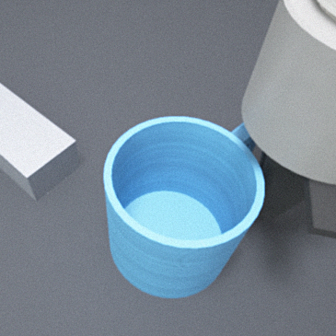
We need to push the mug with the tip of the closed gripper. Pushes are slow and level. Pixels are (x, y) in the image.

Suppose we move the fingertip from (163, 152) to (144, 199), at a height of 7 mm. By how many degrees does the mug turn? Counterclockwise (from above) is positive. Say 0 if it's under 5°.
20
